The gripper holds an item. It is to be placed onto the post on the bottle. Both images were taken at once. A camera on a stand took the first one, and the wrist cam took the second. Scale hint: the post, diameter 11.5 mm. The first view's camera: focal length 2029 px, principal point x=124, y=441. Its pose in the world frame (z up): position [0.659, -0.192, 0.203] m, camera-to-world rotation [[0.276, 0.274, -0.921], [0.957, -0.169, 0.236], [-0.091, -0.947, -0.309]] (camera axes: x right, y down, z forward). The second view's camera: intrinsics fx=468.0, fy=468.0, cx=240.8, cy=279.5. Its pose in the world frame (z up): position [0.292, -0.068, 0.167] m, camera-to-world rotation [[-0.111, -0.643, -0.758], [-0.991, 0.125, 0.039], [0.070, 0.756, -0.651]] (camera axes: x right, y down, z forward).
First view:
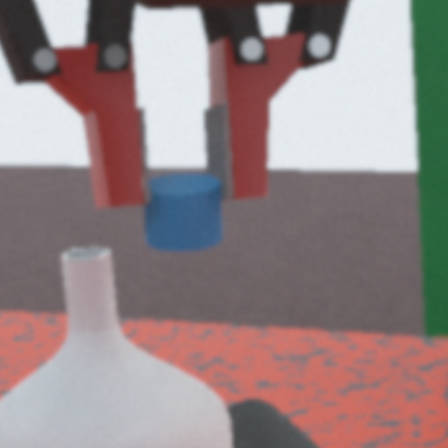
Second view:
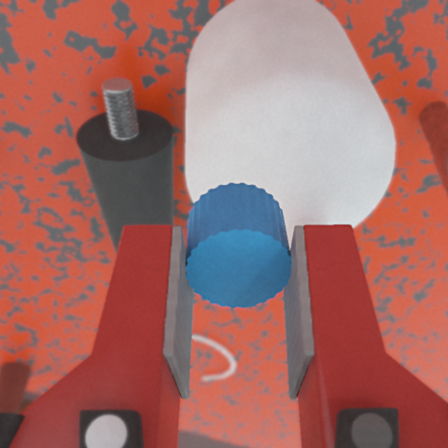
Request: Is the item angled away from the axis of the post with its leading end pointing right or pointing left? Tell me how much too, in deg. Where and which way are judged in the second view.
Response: Right, 0.4°

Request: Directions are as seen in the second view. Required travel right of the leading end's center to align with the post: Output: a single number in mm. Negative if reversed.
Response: 14

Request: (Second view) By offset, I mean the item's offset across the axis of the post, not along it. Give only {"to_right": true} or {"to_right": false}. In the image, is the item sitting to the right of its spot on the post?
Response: {"to_right": false}

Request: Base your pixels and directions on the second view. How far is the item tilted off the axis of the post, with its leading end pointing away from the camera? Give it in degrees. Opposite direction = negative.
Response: 5.6

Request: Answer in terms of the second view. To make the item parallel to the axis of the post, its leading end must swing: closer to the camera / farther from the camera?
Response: Closer

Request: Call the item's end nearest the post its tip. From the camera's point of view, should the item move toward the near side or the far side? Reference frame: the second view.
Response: Toward the far side.

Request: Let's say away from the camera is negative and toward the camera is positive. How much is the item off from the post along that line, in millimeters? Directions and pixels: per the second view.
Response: +29 mm
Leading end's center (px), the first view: x=183, y=239
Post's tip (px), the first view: x=86, y=253
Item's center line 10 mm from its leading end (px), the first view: x=182, y=196
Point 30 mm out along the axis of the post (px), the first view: x=73, y=125
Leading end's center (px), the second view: x=236, y=223
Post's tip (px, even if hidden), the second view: x=315, y=285
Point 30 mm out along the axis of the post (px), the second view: x=342, y=405
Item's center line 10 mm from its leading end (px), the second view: x=238, y=260
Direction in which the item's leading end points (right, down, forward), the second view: [-0.05, -0.69, 0.72]
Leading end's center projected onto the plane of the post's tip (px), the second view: x=234, y=201
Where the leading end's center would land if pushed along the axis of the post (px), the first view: x=186, y=267
